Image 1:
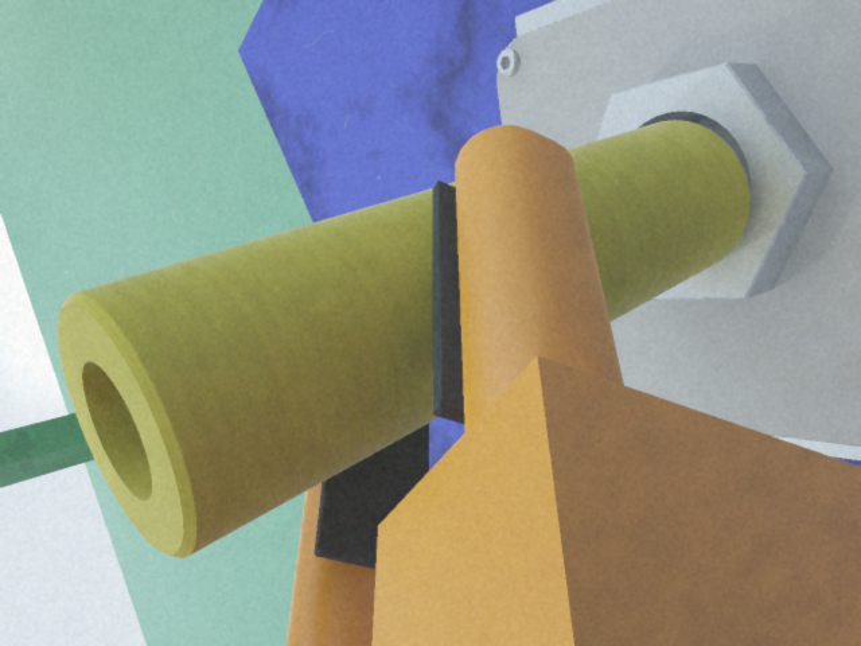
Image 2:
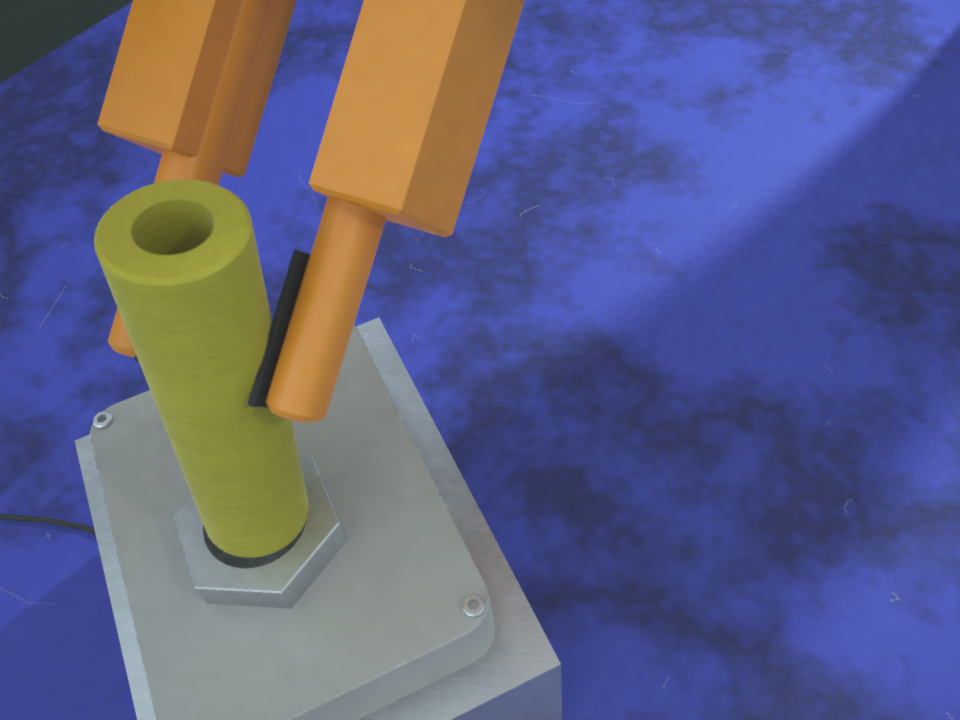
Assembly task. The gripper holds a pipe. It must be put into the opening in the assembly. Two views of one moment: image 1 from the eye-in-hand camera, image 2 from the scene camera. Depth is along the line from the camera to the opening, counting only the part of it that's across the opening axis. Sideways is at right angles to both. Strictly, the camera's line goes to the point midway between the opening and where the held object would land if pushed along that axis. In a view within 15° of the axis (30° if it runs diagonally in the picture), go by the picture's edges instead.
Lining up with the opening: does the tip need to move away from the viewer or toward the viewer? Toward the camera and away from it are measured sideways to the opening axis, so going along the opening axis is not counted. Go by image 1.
away
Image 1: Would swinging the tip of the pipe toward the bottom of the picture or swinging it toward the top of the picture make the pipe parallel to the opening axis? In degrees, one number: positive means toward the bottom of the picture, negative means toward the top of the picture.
+8
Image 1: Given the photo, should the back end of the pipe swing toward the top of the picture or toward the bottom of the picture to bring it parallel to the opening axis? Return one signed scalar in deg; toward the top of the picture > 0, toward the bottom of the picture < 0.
+8
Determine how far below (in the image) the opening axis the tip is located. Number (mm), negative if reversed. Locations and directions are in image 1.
+1.3
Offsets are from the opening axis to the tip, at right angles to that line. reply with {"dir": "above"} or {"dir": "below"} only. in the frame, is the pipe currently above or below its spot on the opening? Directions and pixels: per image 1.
{"dir": "below"}
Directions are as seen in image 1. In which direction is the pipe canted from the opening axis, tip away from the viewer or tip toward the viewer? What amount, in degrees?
1 deg toward
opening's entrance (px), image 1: (674, 191)
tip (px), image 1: (674, 198)
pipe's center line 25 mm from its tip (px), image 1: (594, 232)
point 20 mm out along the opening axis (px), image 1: (612, 201)
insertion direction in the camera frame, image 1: [0.74, -0.19, 0.64]
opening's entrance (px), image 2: (255, 518)
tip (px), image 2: (256, 510)
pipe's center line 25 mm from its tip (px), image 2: (241, 461)
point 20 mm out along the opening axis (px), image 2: (233, 483)
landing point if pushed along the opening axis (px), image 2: (258, 513)
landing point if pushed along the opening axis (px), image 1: (680, 197)
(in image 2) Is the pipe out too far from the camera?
Yes
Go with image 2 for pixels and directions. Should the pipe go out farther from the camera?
No
